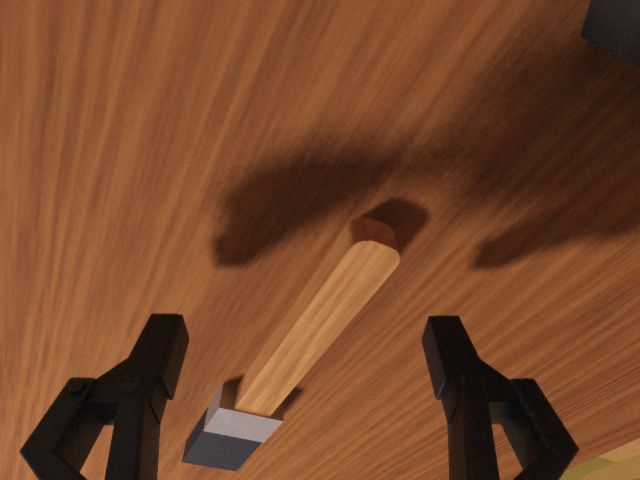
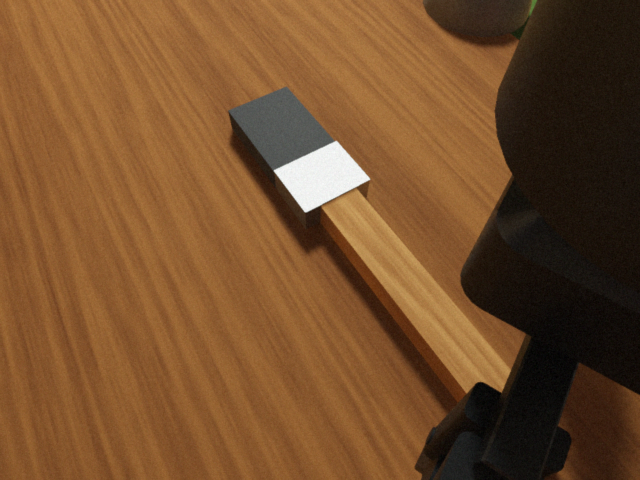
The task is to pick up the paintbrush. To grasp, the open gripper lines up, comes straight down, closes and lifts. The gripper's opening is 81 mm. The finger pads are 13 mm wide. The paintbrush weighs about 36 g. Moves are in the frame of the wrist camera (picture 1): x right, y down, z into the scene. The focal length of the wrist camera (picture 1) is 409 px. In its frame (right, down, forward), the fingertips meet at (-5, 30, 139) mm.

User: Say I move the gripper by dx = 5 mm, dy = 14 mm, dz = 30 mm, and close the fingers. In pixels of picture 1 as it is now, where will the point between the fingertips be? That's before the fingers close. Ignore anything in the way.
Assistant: (320, 344)

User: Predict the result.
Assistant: It's held firmly, and lifts cleanly.

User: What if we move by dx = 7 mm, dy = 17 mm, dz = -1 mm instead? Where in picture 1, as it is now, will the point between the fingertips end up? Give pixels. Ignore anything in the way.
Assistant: (328, 378)

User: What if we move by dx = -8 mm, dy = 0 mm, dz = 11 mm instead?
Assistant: (284, 320)
